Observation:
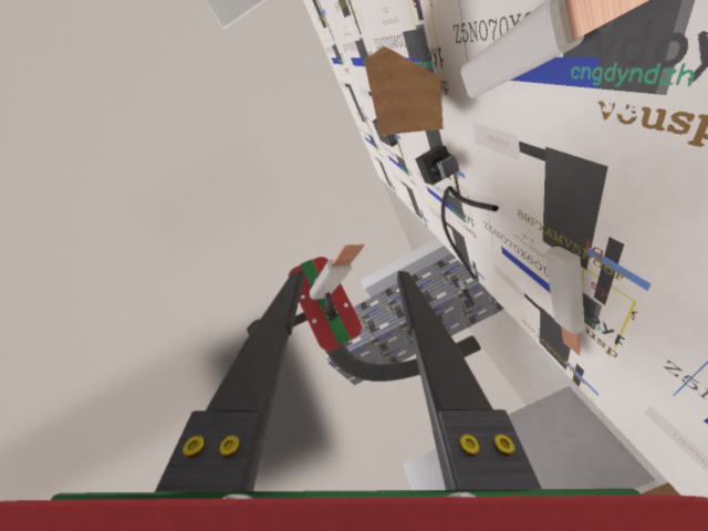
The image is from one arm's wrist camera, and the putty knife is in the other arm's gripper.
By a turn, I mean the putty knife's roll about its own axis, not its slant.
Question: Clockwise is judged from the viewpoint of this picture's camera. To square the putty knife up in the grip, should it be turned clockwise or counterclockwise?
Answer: counterclockwise
